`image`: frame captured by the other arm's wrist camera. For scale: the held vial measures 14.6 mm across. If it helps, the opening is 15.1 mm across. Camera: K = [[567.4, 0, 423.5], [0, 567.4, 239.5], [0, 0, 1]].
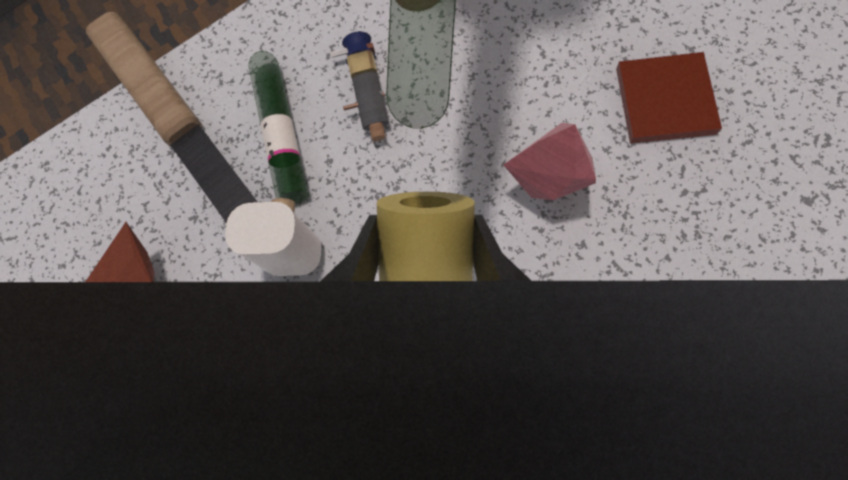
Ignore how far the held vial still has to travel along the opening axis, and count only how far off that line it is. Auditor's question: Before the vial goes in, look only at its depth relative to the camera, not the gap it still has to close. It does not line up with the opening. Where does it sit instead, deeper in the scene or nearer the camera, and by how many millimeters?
Nearer the camera, 27.2 mm
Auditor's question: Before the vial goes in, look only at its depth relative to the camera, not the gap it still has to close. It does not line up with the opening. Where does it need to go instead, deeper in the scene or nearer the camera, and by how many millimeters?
Deeper in the scene, 27.2 mm
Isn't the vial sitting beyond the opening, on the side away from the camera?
No
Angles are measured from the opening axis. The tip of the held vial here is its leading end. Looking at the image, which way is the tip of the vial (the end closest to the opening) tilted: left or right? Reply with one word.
left
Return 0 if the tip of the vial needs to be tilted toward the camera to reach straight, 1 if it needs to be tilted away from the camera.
1
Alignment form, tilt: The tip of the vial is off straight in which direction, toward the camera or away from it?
The tip is off straight by 4° toward the camera.
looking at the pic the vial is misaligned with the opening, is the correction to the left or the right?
to the right
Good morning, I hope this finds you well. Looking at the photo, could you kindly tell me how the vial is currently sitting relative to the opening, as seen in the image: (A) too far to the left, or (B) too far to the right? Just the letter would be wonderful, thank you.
A
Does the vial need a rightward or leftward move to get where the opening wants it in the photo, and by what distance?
Rightward, 2.3 mm
